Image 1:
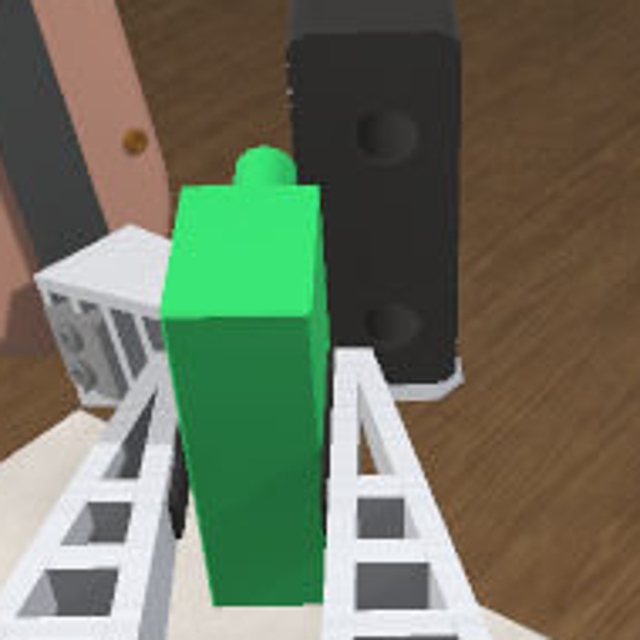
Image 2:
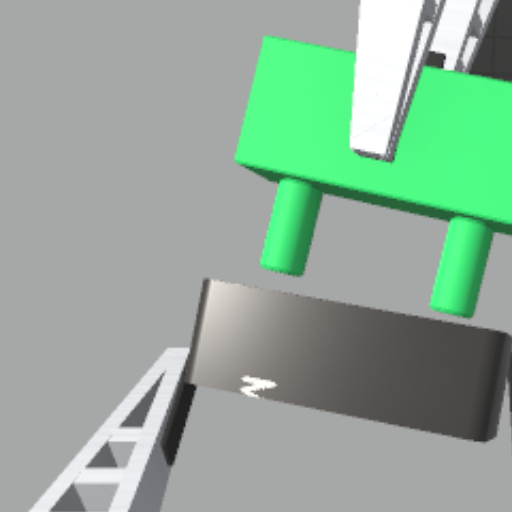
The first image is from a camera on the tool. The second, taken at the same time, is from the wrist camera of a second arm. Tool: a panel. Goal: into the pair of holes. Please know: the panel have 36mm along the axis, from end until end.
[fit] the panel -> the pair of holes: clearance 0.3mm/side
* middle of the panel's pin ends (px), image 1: (275, 262)
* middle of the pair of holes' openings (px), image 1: (388, 237)
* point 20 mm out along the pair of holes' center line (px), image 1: (393, 335)
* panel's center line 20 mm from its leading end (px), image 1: (266, 372)
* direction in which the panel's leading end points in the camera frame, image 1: [-0.03, -0.68, 0.73]
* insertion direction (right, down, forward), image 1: [-0.06, -0.64, 0.77]
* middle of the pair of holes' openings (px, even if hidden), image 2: (372, 311)
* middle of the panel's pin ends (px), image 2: (364, 293)
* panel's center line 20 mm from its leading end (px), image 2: (393, 174)
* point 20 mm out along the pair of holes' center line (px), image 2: (393, 203)
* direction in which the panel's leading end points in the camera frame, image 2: [-0.24, 0.97, 0.02]
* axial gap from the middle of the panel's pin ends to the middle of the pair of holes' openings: 2.1 mm
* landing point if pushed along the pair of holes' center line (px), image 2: (362, 305)
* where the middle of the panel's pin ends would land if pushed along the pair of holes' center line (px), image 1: (276, 253)
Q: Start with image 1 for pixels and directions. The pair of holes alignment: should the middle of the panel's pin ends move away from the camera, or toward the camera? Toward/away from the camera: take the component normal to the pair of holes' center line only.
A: toward
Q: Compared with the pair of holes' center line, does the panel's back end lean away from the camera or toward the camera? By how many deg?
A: 4° away
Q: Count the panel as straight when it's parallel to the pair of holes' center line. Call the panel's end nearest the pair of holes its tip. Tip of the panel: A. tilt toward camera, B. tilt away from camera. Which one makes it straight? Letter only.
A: B
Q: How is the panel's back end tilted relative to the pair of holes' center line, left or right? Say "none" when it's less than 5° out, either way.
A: none
